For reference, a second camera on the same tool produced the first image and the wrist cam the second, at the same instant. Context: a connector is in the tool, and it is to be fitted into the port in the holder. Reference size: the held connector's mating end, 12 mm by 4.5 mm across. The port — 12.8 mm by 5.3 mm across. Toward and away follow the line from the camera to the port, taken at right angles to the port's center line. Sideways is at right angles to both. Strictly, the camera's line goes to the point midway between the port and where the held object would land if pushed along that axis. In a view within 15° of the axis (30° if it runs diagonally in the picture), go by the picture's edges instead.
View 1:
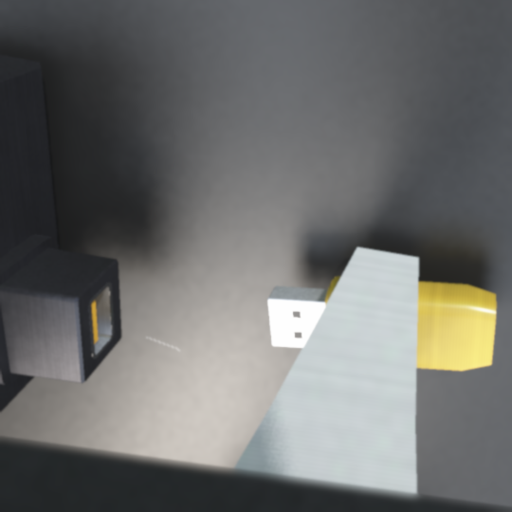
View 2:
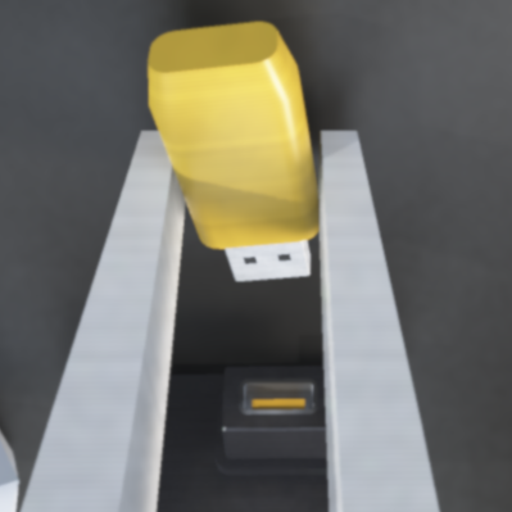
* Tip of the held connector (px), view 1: [273, 315]
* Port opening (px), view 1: [101, 320]
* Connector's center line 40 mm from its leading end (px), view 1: [465, 327]
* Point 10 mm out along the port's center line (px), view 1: [155, 328]
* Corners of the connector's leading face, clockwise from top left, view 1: [275, 285], [279, 331], [271, 346], [267, 299]
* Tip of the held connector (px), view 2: [273, 267]
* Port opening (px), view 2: [278, 396]
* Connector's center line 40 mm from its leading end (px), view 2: [223, 83]
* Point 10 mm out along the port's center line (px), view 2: [278, 370]
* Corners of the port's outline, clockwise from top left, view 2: [244, 383], [312, 382], [313, 409], [243, 410]
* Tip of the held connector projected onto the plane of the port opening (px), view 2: [274, 358]
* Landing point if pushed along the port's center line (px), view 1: [125, 291]

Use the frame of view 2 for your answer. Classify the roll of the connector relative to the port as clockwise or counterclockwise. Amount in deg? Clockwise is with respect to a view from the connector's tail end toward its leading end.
0°

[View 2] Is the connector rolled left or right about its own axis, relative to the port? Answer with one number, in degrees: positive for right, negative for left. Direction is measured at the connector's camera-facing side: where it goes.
0

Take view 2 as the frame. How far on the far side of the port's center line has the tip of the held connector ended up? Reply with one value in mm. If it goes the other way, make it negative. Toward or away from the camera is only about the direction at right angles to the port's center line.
+7.8

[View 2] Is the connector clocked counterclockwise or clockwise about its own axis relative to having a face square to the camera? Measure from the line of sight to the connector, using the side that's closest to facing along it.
Clockwise

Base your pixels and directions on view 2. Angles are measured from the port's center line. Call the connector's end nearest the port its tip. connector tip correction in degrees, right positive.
-8

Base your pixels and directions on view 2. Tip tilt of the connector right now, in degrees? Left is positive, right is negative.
-8°

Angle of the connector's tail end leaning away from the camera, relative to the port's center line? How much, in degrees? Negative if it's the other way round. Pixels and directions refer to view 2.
-1

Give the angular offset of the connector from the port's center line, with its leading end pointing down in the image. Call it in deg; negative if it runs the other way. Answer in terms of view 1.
+5

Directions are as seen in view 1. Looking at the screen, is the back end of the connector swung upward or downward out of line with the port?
upward
